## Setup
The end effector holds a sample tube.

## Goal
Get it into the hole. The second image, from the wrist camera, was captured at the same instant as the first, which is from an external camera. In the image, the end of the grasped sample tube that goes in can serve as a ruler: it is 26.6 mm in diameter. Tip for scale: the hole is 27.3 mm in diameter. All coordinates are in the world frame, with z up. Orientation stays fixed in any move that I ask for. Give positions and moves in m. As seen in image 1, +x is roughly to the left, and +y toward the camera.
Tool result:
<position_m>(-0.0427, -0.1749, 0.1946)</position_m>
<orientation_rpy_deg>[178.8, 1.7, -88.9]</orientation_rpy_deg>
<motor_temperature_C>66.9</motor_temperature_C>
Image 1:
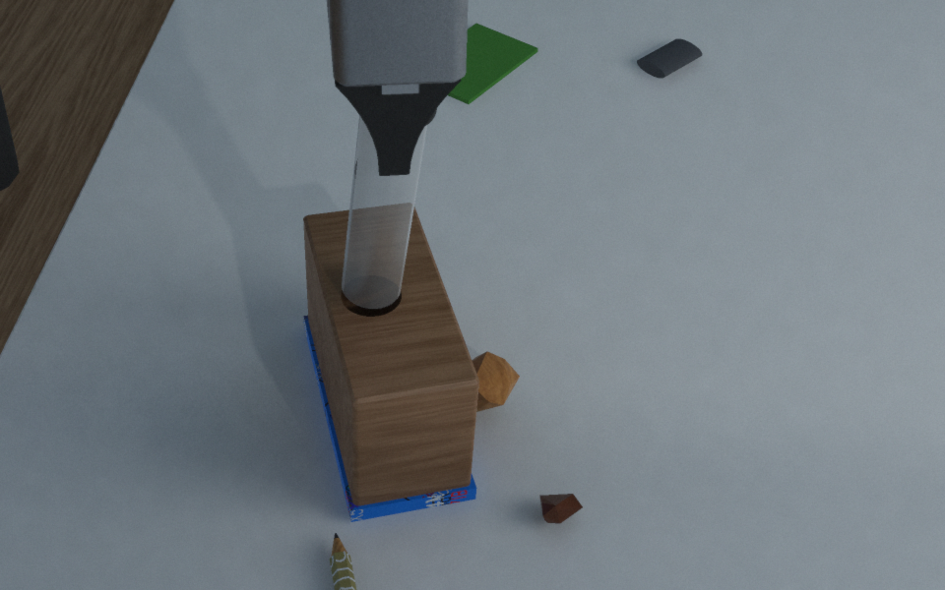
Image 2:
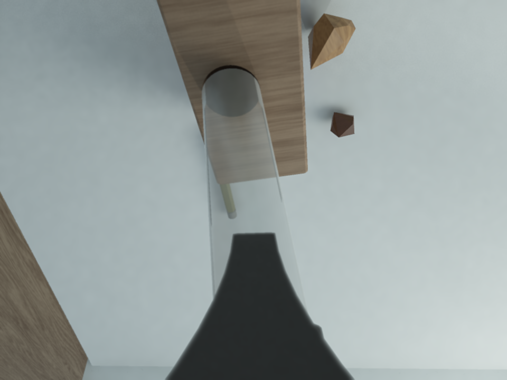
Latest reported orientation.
[178.8, 1.7, -88.9]
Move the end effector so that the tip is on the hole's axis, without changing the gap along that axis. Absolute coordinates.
(-0.0427, -0.1731, 0.1946)
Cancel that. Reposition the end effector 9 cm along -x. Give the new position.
(-0.1327, -0.1749, 0.1946)
